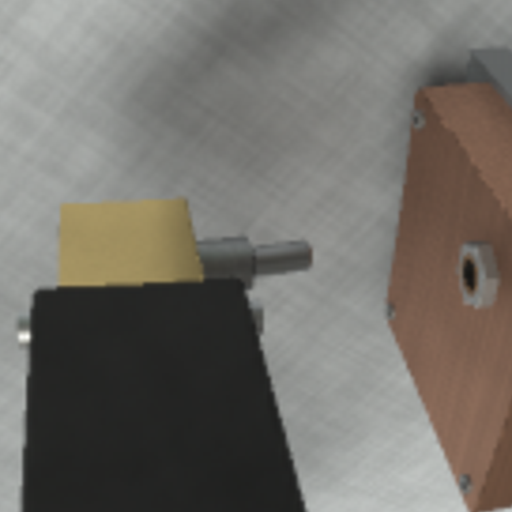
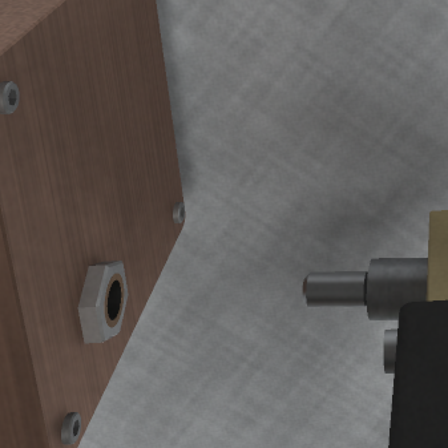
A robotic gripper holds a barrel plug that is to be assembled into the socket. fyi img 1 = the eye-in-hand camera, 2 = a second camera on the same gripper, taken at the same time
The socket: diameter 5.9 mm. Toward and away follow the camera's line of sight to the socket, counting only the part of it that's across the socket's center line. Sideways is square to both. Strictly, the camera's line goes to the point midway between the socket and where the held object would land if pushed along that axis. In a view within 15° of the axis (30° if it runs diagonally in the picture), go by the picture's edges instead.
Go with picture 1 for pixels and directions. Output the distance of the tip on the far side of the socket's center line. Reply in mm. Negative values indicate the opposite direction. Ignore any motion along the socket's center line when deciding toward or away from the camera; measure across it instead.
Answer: +1.7
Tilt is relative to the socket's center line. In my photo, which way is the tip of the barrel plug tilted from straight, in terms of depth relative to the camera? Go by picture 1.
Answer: Away from the camera
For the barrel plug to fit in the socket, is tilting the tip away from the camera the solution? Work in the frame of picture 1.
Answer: No
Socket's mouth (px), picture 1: (469, 275)
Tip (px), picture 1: (309, 254)
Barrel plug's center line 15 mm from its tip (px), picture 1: (224, 265)
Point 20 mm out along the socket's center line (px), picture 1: (362, 289)
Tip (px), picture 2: (304, 289)
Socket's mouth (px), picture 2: (114, 300)
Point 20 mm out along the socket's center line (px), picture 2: (243, 293)
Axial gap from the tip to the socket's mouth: 28.3 mm
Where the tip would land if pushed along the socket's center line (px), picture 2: (130, 299)
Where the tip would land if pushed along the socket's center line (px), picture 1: (462, 237)
